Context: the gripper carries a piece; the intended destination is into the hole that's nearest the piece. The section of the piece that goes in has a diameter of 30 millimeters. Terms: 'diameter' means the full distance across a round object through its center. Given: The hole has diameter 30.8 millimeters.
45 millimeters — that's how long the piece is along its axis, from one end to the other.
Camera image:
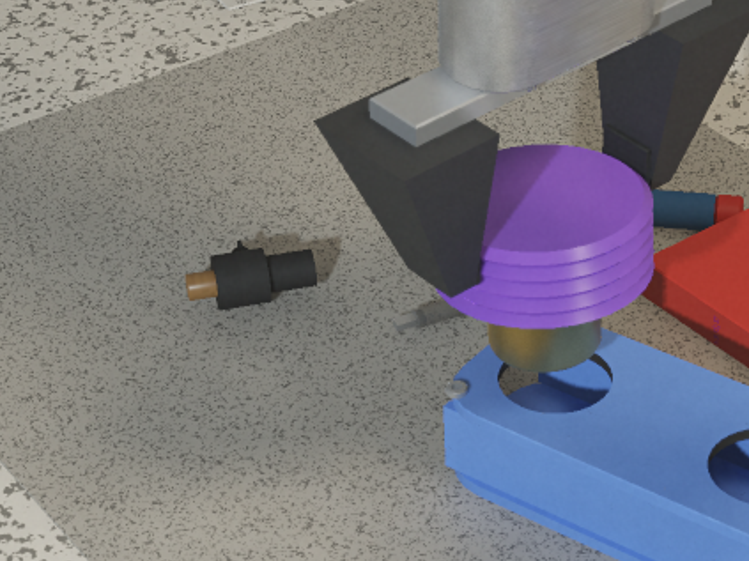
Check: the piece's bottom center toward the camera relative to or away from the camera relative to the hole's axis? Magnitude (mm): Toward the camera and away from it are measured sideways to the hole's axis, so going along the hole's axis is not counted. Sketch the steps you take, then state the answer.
Bottom at (545, 341), hole at (555, 377)
Gap along the axis ≈ 11.4 mm
Pushed straight in, it lands at (545, 375)
Its miss has a component of 2.1 px away from the camera
Scale that way ≈ 2.3 px/mm
Offset = 2.1 / 2.3 = 0.9 mm
=> away, 0.9 mm
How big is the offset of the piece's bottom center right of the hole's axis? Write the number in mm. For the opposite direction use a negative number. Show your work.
Bottom at (545, 341), hole at (555, 377)
Gap along the axis ≈ 11.4 mm
Pushed straight in, it lands at (545, 375)
Its miss has a component of 10.0 px left
Scale that way ≈ 3.74 px/mm
Offset = 10.0 / 3.74 = 2.7 mm
=> -2.7
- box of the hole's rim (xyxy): [497, 342, 612, 413]
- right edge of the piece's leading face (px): (598, 339)
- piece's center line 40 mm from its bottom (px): (539, 212)
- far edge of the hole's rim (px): (555, 342)
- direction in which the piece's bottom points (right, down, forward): [0.05, 0.85, 0.53]
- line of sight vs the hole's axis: 52°
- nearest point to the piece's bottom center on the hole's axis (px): (555, 343)
